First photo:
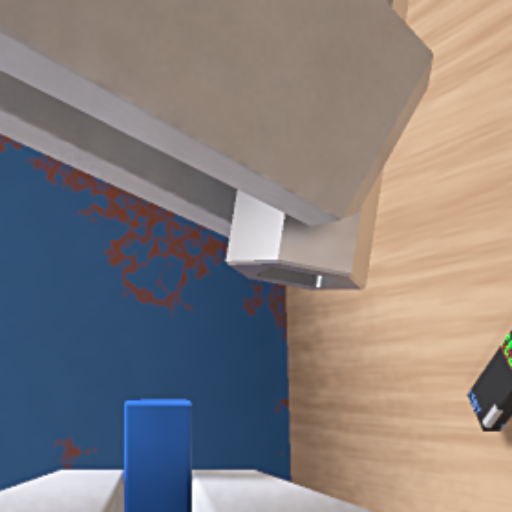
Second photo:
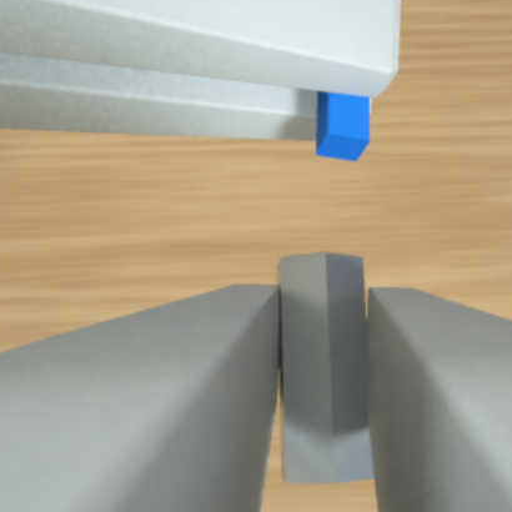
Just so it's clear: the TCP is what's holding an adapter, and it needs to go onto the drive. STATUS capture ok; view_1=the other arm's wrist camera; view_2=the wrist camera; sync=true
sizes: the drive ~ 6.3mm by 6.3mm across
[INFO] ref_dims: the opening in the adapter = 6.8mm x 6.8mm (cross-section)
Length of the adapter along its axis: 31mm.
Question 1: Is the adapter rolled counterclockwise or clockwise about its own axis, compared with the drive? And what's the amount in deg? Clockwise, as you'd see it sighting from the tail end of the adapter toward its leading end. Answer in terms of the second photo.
8° counterclockwise
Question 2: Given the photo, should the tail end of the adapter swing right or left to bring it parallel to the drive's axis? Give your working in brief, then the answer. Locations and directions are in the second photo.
Leading end at (318, 260)
30 mm back along its center line: (326, 471)
If it were straight, that would be at (313, 470)
The difference has a component of 12.7 px right
At about 7.32 px/mm, that's 12.7 / 7.32 = 1.7 mm
Its tail end leans asin(1.7 / 30) = 3° that way, so its leading end points left
=> left
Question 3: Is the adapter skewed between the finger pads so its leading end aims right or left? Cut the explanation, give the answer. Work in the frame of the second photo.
left
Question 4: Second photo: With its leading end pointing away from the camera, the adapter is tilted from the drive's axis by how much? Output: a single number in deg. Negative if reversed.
-11
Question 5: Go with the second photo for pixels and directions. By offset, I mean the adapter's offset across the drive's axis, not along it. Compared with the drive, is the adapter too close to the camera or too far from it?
Too far
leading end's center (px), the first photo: (295, 277)
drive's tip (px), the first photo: (157, 402)
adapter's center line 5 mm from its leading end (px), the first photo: (303, 227)
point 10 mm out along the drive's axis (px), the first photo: (157, 299)
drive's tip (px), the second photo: (342, 148)
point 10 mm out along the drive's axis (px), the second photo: (341, 211)
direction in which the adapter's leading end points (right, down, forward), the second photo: [-0.03, -0.96, 0.27]
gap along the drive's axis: 12.1 mm
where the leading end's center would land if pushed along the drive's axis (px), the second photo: (320, 189)
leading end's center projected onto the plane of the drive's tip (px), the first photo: (295, 401)
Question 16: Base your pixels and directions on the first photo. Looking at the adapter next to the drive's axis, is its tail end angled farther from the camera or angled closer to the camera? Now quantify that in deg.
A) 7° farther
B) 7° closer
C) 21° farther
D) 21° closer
A
